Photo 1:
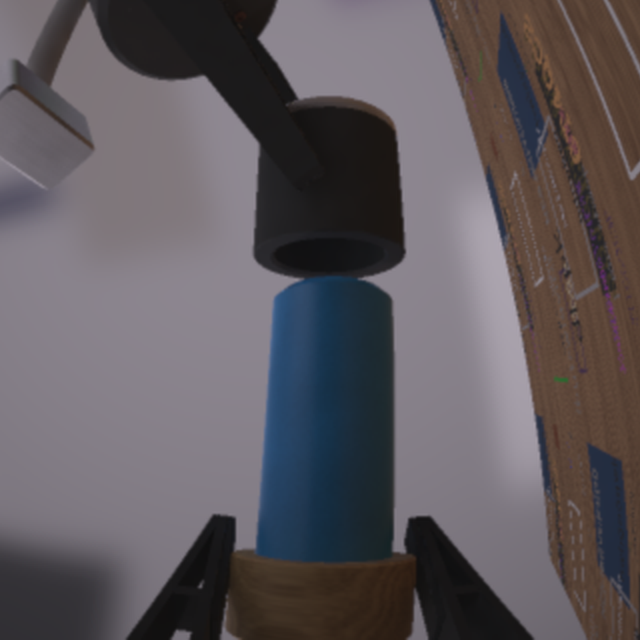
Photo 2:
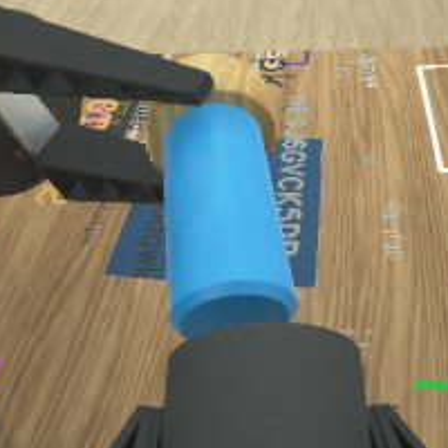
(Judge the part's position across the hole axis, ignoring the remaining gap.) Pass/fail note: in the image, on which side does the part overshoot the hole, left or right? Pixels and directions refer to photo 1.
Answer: Right
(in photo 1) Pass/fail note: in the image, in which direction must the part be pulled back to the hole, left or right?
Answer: Left
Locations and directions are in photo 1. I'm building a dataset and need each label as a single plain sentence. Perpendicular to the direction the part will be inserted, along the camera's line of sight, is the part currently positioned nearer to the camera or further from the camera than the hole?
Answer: It is positioned nearer to the camera.
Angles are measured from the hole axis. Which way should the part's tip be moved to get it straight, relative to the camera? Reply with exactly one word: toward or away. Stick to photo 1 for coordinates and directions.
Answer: toward
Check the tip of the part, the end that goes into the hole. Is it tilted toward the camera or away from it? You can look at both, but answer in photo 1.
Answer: Away from it
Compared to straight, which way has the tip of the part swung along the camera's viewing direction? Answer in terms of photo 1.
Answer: Away from the camera
